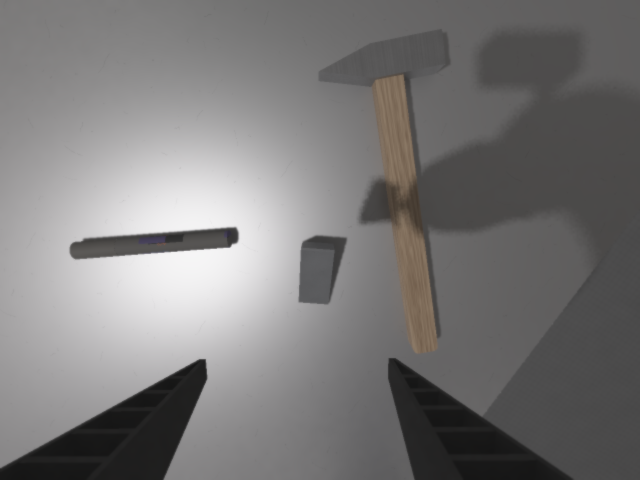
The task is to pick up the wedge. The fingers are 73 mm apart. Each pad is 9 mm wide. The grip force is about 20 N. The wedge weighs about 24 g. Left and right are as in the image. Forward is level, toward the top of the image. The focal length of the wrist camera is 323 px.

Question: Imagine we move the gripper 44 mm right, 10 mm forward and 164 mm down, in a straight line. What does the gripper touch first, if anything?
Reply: The wedge

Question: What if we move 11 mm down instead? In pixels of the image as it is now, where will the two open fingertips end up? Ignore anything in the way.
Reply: (215, 354) and (383, 353)

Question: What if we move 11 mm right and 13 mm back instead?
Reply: (236, 397) and (414, 396)
